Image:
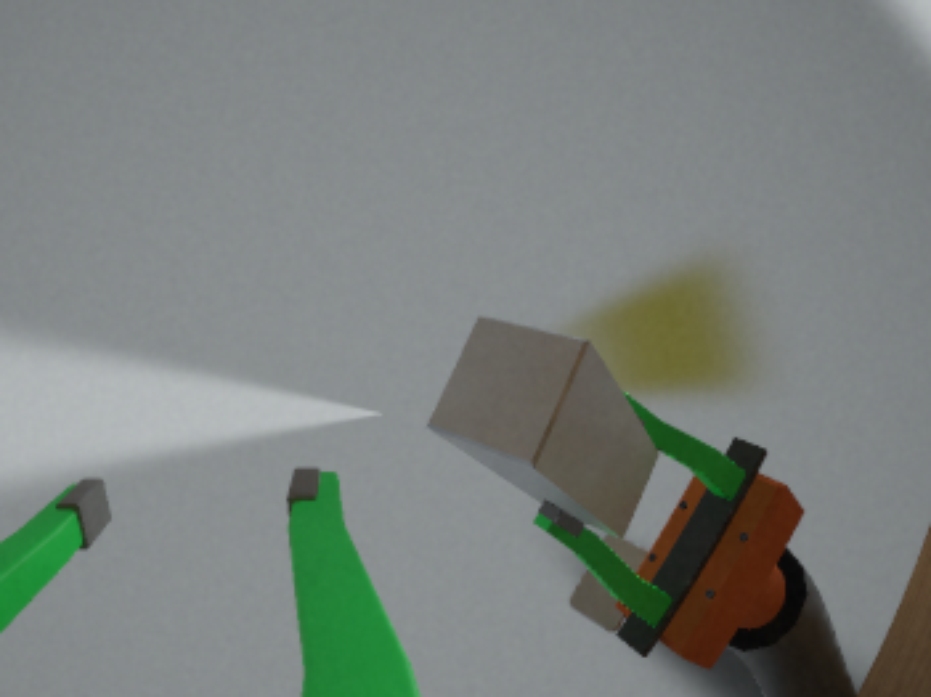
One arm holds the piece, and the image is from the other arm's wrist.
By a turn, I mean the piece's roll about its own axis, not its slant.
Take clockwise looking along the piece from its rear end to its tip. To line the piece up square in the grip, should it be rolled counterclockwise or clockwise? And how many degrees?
Counterclockwise, 8.2 degrees

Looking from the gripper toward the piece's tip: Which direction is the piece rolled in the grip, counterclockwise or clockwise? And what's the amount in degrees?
Clockwise, 8.2 degrees

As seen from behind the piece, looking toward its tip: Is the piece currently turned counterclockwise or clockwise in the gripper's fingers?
Clockwise

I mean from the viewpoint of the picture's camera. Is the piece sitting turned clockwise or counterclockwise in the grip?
Counterclockwise
